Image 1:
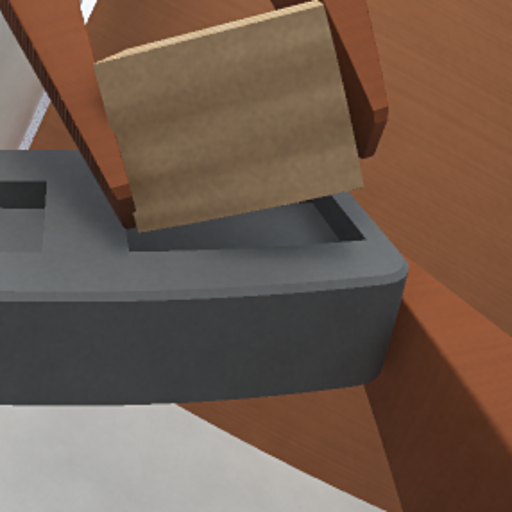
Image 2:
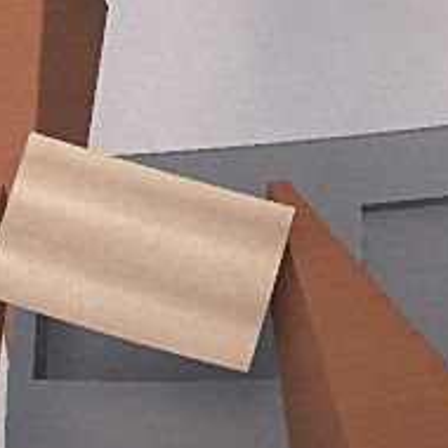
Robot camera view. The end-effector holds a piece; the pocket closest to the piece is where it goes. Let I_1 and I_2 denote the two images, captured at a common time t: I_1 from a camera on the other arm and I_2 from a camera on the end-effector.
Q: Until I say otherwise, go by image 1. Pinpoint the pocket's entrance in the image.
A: [235, 210]
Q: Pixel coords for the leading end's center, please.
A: [253, 190]
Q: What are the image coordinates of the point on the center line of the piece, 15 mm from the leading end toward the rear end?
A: [224, 71]
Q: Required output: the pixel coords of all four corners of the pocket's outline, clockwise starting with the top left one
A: [117, 181], [315, 175], [367, 240], [129, 251]
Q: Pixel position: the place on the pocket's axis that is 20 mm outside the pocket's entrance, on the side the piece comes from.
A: [248, 62]
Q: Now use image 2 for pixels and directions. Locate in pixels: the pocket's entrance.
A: [153, 299]
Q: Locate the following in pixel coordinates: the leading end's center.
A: [137, 250]
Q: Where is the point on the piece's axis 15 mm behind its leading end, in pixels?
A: [137, 252]
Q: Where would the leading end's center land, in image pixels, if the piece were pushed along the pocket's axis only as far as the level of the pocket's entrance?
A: [149, 259]
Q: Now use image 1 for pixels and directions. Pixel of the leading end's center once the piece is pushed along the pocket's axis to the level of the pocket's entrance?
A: [248, 228]
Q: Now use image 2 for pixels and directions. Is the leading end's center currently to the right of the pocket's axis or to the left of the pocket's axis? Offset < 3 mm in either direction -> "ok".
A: ok
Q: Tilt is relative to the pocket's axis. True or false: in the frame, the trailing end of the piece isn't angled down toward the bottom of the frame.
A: False
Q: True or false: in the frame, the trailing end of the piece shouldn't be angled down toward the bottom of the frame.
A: True
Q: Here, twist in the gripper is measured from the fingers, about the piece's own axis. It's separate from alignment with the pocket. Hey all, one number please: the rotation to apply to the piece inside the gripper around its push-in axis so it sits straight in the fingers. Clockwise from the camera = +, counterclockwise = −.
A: -17°
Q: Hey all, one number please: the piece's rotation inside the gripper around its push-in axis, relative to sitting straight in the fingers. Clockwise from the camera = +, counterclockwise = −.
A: 17°
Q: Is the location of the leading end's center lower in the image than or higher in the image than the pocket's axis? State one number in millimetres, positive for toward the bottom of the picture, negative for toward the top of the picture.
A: -5.0
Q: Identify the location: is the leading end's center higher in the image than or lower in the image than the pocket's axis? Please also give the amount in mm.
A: 5.0 mm higher
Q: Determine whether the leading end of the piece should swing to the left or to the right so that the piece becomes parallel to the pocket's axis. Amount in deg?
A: 15° right
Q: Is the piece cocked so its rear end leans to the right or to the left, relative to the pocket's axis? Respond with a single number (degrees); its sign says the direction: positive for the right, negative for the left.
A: +15
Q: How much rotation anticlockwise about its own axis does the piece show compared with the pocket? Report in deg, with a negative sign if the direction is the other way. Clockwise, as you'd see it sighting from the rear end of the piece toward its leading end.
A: -17
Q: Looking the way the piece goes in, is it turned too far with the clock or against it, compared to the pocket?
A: With it
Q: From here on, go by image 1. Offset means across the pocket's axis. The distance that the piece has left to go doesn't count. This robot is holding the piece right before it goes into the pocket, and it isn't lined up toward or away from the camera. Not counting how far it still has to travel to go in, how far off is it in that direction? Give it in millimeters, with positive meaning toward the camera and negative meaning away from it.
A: +4.6 mm
